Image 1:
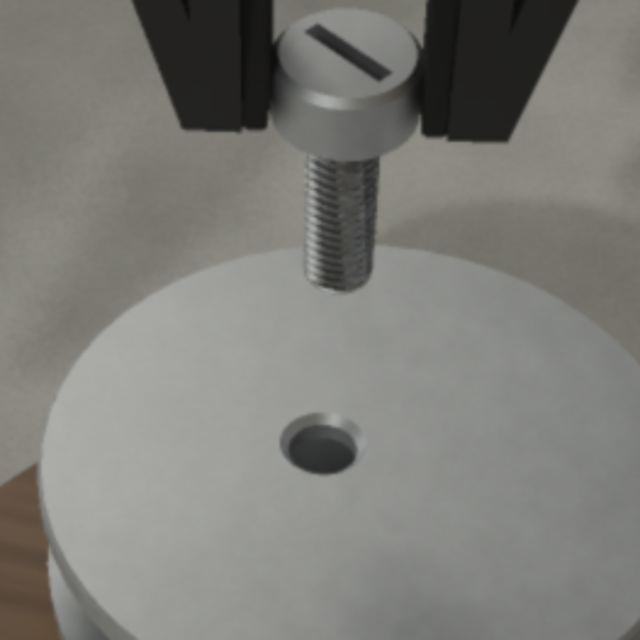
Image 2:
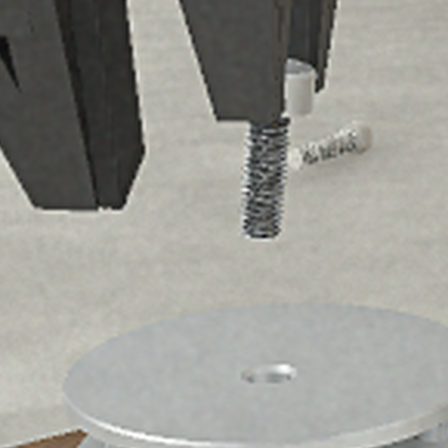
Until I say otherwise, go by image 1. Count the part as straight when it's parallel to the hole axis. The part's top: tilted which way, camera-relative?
Toward the camera.
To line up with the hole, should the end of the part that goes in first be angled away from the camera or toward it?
toward
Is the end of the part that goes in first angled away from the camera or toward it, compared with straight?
away
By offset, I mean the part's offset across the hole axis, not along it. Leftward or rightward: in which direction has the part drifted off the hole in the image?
Rightward
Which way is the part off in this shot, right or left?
It's off to the right.
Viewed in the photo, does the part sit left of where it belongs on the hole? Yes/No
No
